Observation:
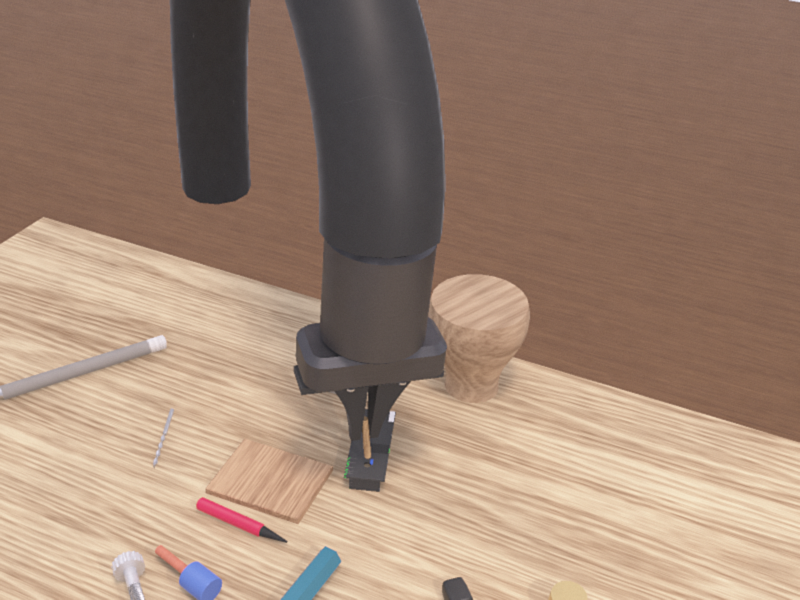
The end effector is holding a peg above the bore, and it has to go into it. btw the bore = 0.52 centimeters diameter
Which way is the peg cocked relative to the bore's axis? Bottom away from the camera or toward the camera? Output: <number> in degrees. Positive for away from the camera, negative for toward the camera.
1
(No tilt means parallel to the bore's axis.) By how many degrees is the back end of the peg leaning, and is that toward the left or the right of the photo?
5°, toward the left.
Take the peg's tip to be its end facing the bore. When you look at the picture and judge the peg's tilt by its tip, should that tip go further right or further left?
The tip should go further left.
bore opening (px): (367,464)
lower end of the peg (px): (367,456)
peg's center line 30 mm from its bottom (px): (364,424)
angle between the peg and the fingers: 8 deg
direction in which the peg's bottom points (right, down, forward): [0.05, 0.81, 0.58]
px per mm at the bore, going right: 1.4
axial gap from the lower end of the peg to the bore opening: 9.0 mm
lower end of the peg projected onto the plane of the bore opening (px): (367,465)
